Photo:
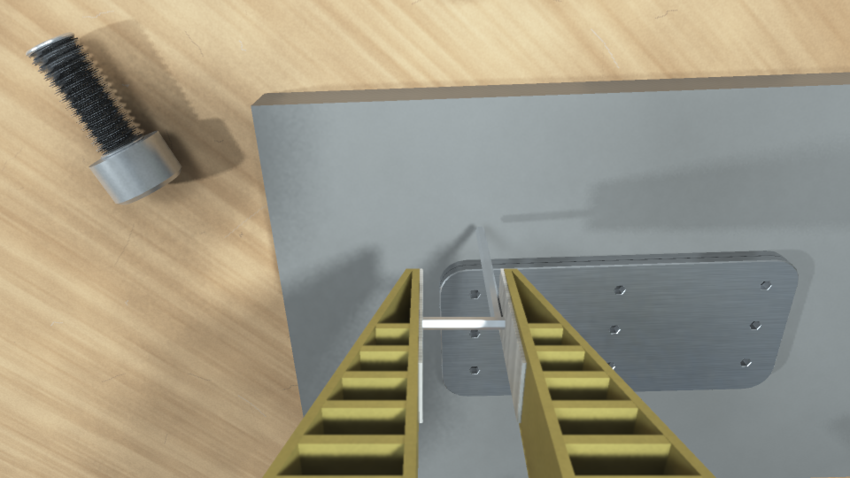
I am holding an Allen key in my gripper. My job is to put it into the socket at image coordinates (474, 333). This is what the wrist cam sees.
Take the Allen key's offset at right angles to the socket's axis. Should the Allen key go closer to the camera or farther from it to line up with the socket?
Farther
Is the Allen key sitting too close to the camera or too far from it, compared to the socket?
Too close
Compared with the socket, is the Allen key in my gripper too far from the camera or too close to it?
It's too close to the camera.
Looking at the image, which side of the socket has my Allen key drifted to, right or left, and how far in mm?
Right, 7.4 mm
